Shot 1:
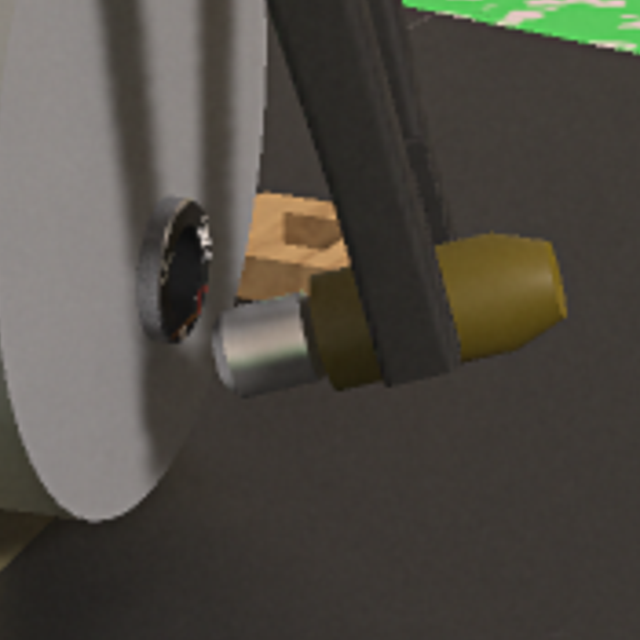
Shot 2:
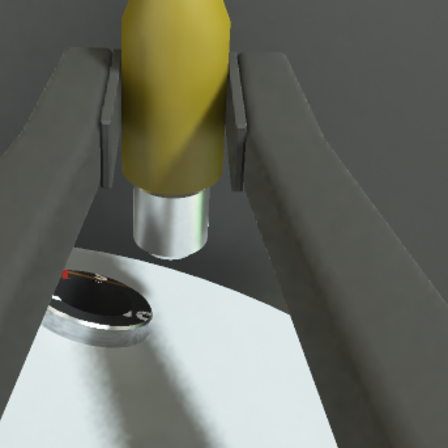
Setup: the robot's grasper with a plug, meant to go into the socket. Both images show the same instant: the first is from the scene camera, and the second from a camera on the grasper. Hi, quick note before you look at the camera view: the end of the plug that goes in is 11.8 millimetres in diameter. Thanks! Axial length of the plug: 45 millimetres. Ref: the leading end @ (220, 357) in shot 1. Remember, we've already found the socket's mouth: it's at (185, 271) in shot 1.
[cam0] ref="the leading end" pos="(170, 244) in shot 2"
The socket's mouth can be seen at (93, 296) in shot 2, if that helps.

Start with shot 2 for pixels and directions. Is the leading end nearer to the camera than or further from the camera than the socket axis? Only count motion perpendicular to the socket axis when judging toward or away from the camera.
Further
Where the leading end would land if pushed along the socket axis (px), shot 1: (158, 349)
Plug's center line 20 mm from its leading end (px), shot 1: (369, 322)
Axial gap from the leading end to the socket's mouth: 8.6 mm
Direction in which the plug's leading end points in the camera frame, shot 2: [-0.01, 0.91, 0.42]
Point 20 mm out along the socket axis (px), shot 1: (329, 288)
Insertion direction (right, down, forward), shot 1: [-0.95, -0.15, 0.26]
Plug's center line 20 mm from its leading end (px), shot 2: (173, 133)

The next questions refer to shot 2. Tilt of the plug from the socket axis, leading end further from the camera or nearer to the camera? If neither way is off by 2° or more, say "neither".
Further

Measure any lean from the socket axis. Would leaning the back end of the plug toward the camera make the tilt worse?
Yes
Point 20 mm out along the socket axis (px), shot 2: (126, 173)
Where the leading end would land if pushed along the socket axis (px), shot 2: (156, 293)
